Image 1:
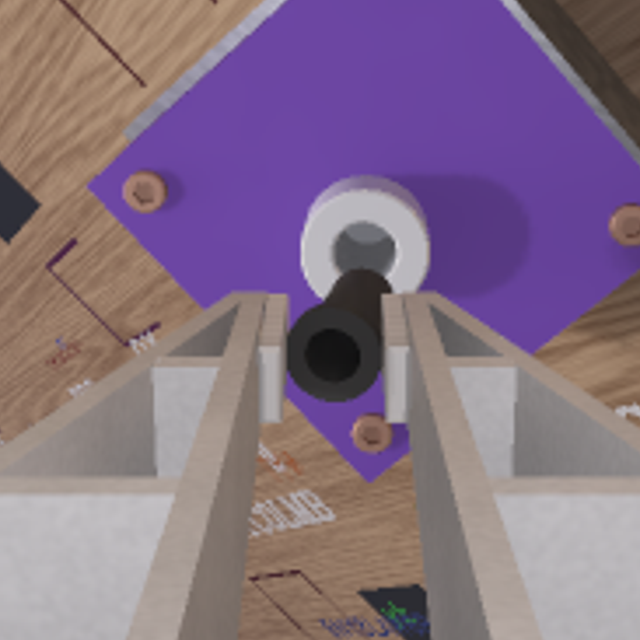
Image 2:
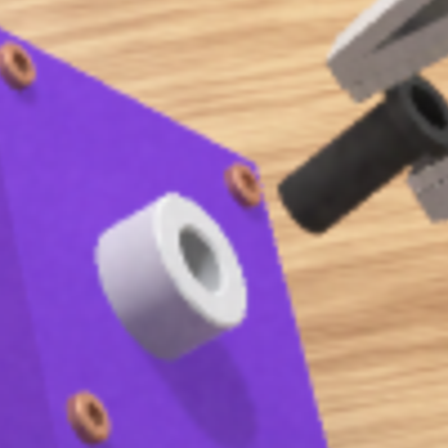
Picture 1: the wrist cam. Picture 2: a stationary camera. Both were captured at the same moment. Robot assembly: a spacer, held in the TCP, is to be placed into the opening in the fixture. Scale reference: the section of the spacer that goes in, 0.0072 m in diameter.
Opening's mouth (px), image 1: [365, 254]
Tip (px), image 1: [362, 299]
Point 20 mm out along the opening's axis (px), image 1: [362, 303]
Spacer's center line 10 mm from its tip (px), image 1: [347, 327]
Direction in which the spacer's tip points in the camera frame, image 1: [0.18, -0.28, 0.94]
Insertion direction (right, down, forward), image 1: [0.04, -0.28, 0.96]
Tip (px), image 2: [302, 207]
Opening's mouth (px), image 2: [203, 259]
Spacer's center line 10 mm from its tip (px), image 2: [368, 154]
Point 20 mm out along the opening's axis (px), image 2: [349, 176]
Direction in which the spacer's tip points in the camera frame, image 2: [-0.67, 0.62, 0.40]
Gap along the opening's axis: 14 mm
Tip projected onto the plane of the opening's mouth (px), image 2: [200, 265]
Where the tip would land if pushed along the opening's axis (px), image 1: [364, 265]

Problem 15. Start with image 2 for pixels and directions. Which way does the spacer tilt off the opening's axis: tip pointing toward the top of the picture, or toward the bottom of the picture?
Down

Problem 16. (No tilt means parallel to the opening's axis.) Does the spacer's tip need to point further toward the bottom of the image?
No

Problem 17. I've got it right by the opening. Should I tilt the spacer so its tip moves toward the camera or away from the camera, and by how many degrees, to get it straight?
Tip toward the camera, 2°

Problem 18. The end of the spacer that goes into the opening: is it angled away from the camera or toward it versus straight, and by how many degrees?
Away from the camera, 2°

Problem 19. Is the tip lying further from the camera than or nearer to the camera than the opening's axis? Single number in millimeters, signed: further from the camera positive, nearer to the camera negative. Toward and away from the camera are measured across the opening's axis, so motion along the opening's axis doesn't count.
-1
